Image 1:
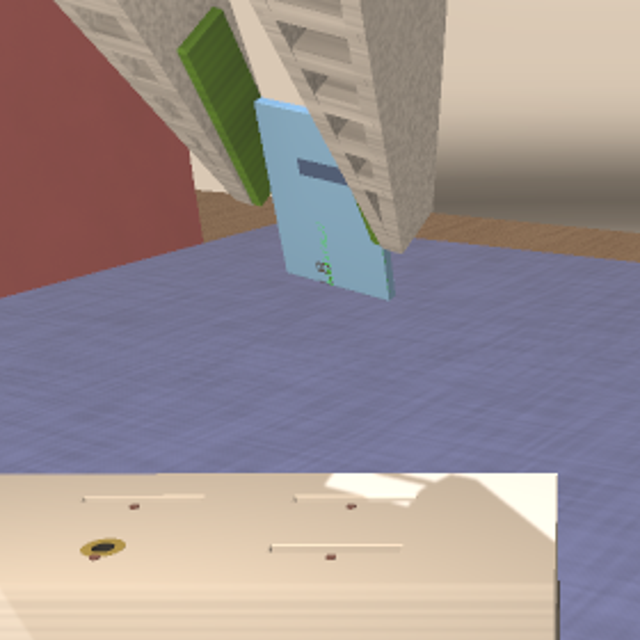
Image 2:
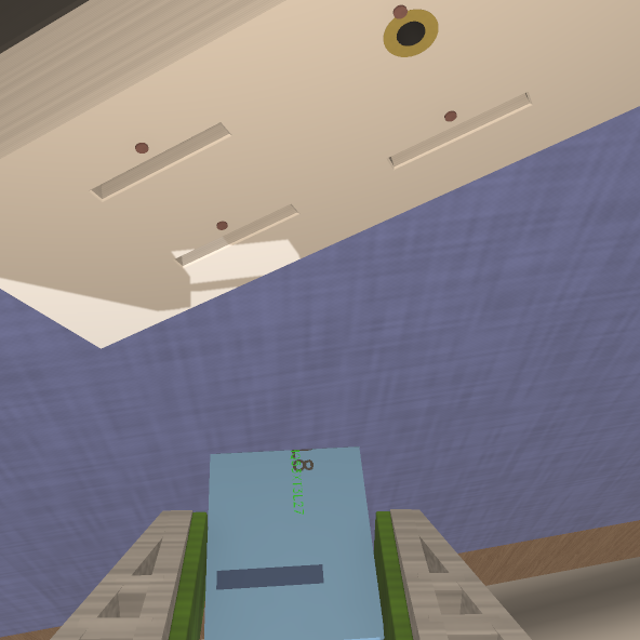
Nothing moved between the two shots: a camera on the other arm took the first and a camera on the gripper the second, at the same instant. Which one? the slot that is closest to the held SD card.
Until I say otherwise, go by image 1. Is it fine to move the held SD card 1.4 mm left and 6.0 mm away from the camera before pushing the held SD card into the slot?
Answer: No. That move goes the wrong way. Swing the held SD card's back end 3° right and 15° away from the camera, pivoting on its leading end. Twist it 29° counterclockwise, as seen from its back end. Shift the held SD card 1.4 mm left and 6.0 mm toward the camera. Then slide it straight in.
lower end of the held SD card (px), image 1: [340, 284]
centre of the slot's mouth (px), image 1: [354, 498]
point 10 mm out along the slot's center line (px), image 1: [349, 451]
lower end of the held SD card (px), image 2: [285, 453]
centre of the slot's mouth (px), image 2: [235, 237]
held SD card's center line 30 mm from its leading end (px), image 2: [294, 633]
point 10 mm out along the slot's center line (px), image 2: [242, 281]
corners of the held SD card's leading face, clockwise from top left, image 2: [210, 453], [359, 445], [358, 453], [211, 461]
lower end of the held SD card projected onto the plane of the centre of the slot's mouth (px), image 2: [250, 254]
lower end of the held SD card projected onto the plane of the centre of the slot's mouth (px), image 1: [360, 486]

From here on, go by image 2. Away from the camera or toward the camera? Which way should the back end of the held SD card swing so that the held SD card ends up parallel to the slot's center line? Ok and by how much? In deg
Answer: away, 14°
